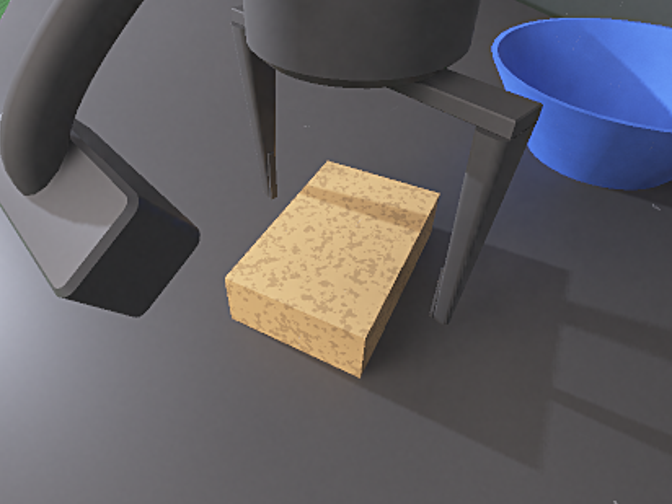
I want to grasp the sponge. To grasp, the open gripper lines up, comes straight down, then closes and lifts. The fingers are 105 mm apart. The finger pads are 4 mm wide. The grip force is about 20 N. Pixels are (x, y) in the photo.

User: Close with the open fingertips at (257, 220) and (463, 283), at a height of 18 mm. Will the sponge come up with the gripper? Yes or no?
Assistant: Yes
